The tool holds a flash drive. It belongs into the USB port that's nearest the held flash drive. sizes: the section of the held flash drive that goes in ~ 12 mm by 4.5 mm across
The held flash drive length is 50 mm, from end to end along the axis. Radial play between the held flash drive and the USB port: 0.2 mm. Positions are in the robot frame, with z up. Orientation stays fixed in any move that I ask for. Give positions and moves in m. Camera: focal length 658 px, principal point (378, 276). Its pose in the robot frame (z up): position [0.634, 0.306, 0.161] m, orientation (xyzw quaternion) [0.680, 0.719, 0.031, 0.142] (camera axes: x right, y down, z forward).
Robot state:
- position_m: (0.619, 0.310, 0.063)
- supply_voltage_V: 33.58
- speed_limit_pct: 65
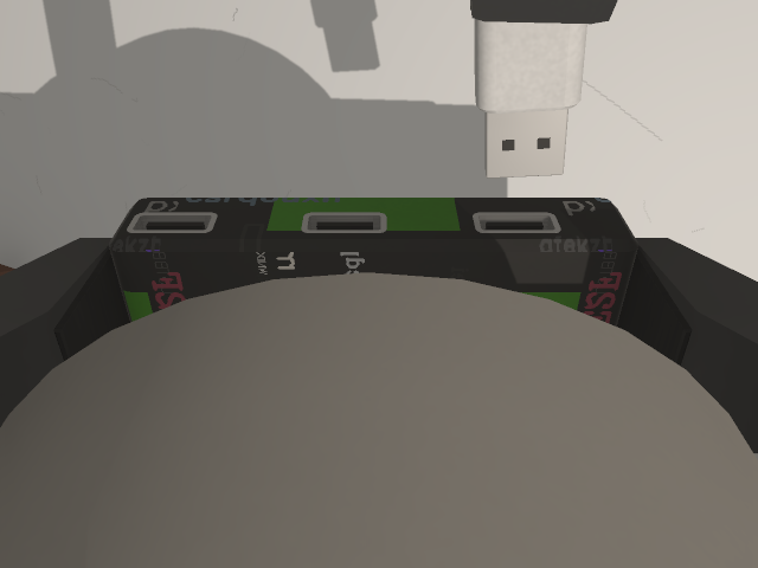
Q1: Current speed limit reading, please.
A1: 65%
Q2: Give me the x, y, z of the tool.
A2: (0.619, 0.310, 0.063)
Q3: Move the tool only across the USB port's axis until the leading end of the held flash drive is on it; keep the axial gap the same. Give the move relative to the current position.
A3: (0.000, 0.000, 0.000)
